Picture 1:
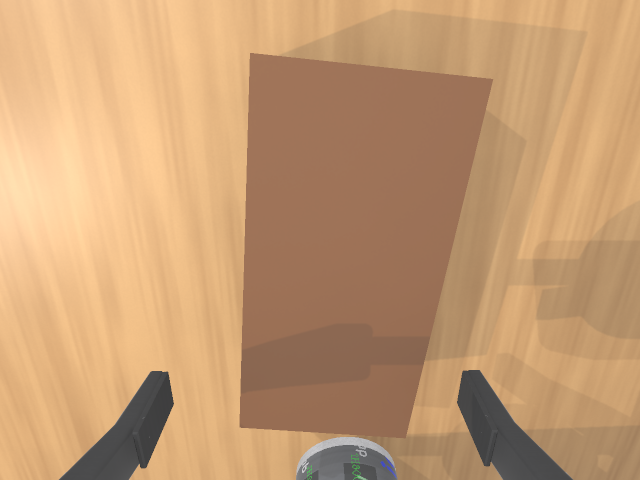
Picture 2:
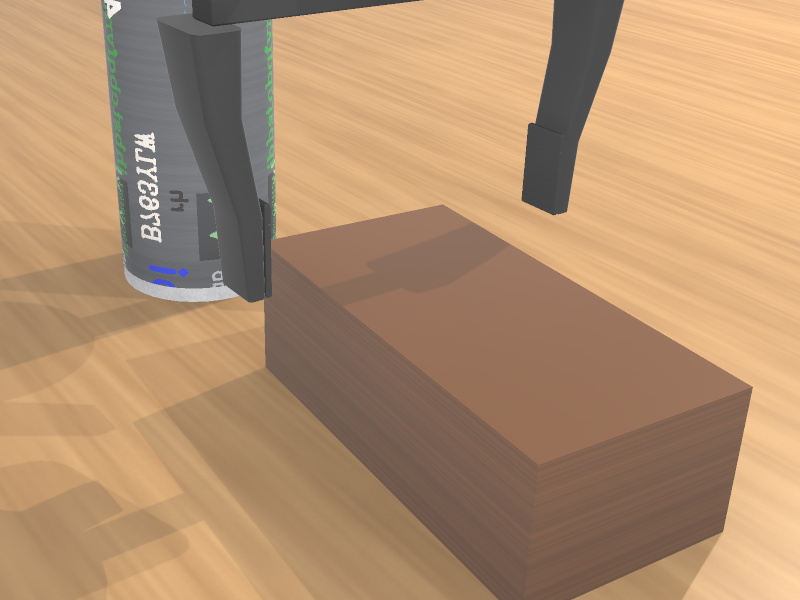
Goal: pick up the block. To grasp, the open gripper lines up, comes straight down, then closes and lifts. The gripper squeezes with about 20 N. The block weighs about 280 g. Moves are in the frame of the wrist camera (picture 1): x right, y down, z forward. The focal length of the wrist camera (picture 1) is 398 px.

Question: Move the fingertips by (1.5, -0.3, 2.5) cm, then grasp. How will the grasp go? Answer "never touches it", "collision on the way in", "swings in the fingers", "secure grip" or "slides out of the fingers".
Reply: secure grip

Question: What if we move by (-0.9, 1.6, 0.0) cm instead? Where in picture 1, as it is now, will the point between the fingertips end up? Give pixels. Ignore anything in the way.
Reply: (289, 432)

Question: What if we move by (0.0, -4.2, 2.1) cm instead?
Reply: (316, 263)

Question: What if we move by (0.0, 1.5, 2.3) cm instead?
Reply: (316, 402)
